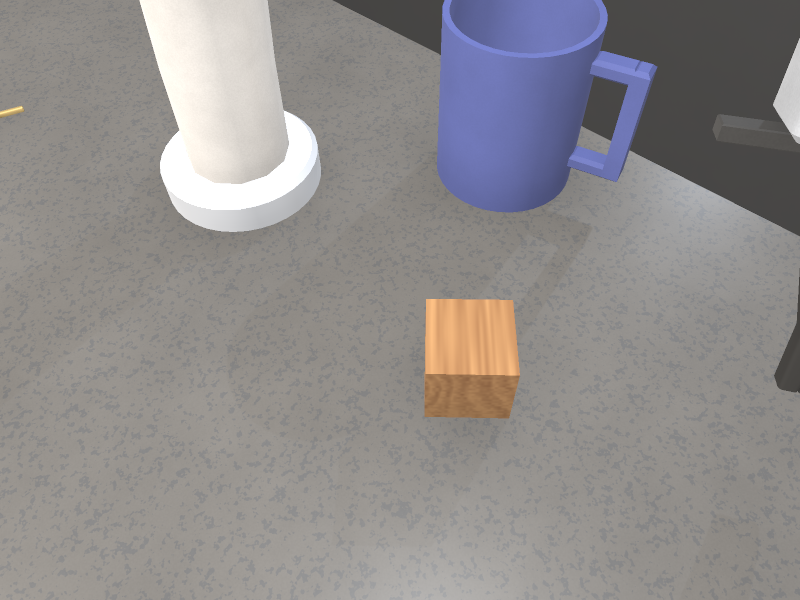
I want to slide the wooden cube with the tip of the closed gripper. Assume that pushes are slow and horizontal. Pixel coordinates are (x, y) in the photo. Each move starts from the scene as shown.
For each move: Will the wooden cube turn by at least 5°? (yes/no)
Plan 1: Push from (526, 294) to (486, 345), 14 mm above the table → yes
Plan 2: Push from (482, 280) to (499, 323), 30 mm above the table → yes
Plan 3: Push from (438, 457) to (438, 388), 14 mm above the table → yes
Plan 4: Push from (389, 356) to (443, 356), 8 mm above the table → yes
